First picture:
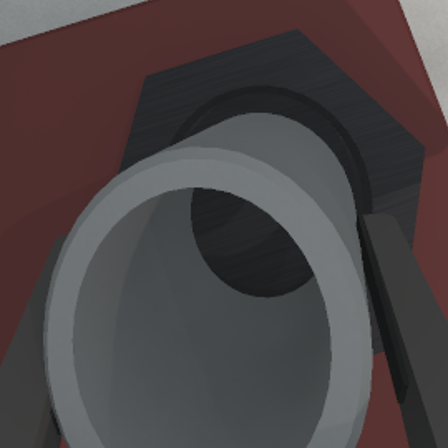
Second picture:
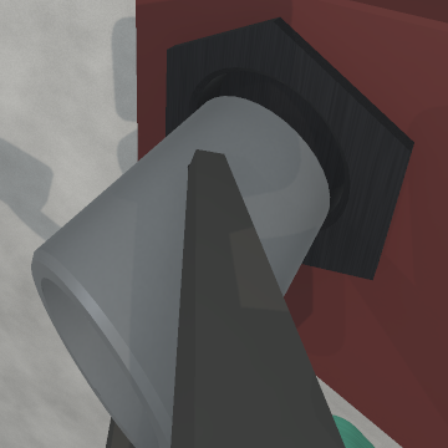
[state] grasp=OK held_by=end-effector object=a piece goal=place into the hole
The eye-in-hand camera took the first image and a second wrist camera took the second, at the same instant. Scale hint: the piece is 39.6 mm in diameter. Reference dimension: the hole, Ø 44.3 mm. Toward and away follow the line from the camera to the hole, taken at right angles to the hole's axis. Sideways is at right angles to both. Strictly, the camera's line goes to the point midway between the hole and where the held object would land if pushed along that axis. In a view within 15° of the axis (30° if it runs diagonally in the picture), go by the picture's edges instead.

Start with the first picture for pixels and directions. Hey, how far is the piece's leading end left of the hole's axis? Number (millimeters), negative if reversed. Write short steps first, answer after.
Leading end at [260, 212], hole at [262, 200]
Gap along the axis ≈ 4.1 mm
Pushed straight in, it lands at [261, 207]
Its miss has a component of 1.1 px left
Scale that way ≈ 4.55 px/mm
Offset = 1.1 / 4.55 = 0.2 mm
Final answer: +0.2
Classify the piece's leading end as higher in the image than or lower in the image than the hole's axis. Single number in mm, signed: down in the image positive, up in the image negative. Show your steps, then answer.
Leading end at [260, 212], hole at [262, 200]
Gap along the axis ≈ 4.1 mm
Pushed straight in, it lands at [261, 207]
Its miss has a component of 7.7 px down in the image
Scale that way ≈ 5.1 px/mm
Offset = 7.7 / 5.1 = 1.5 mm
Final answer: +1.5
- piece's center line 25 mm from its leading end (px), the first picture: [239, 254]
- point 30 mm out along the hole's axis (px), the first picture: [256, 245]
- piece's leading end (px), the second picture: [254, 163]
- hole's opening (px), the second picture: [257, 150]
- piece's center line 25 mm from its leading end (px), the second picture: [193, 238]
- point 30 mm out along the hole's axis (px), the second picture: [188, 228]
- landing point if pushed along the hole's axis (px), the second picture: [261, 155]
